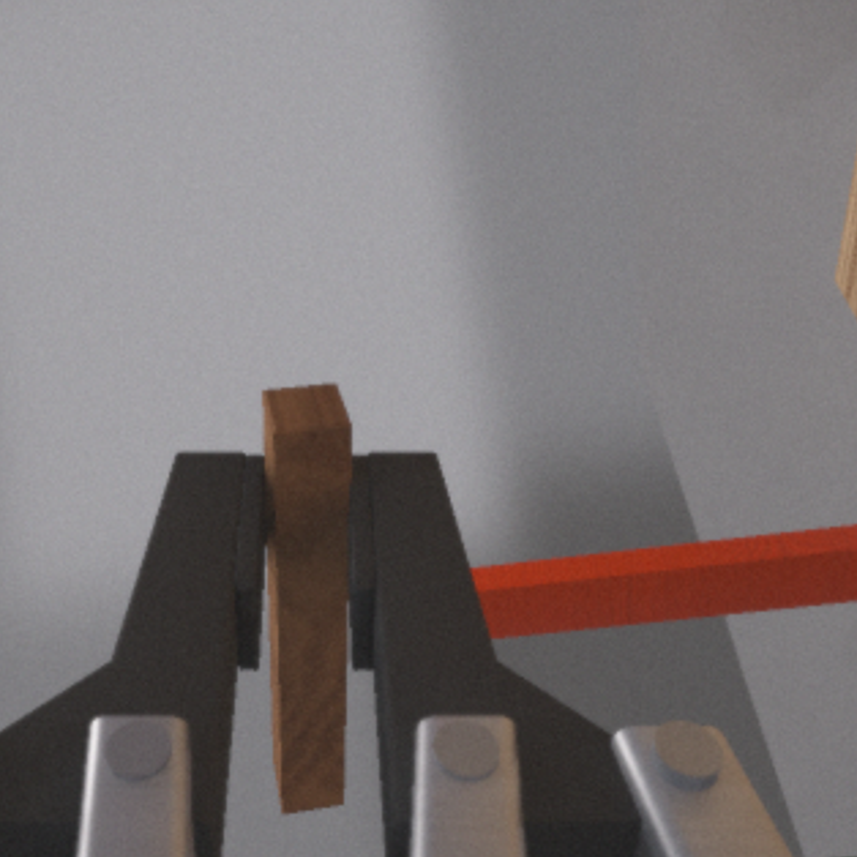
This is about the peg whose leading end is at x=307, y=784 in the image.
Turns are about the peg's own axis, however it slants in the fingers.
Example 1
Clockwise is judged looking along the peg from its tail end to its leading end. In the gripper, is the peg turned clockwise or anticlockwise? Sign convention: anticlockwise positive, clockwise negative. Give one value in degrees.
+10

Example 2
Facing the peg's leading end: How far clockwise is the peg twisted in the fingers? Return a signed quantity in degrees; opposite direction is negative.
+10

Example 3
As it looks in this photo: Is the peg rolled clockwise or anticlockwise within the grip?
Anticlockwise

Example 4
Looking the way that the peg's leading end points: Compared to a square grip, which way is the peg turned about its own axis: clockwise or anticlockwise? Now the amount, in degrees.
10 degrees anticlockwise
